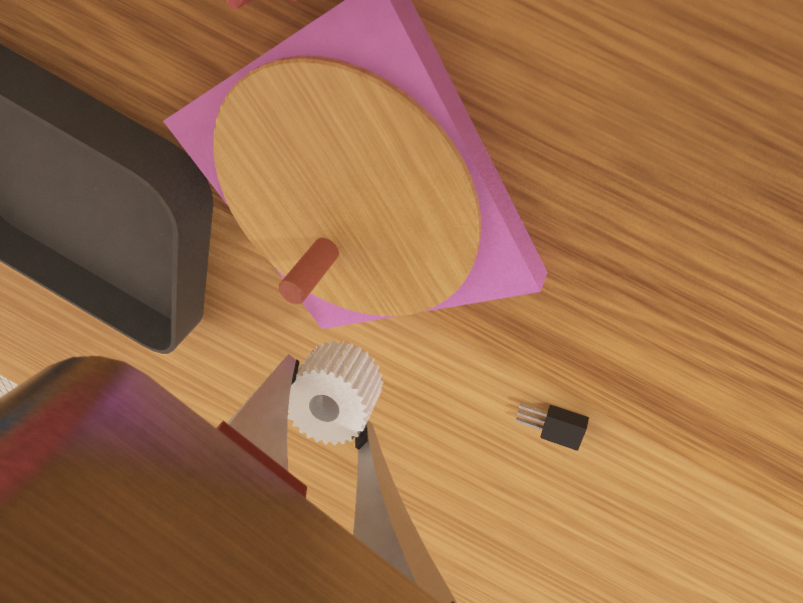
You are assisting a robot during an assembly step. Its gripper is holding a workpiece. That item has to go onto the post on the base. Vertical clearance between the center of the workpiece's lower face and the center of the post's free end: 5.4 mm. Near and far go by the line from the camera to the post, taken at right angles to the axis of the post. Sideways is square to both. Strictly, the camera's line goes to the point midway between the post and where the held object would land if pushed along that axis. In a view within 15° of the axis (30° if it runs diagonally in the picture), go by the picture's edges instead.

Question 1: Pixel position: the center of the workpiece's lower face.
[343, 376]

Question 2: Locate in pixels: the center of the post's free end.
[290, 294]

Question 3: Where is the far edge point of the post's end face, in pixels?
[286, 300]

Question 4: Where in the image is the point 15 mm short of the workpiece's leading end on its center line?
[328, 401]

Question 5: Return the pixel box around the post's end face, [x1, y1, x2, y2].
[279, 284, 301, 303]

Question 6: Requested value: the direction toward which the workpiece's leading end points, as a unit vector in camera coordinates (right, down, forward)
[0.23, -0.38, 0.90]

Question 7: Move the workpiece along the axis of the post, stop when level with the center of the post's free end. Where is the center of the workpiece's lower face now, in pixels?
[350, 365]

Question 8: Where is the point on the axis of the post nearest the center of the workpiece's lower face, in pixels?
[281, 304]

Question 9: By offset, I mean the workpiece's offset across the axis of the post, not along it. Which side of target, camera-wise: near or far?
Far.

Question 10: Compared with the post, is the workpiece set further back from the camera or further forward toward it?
Further back

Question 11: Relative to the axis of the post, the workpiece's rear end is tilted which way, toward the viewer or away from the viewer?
toward
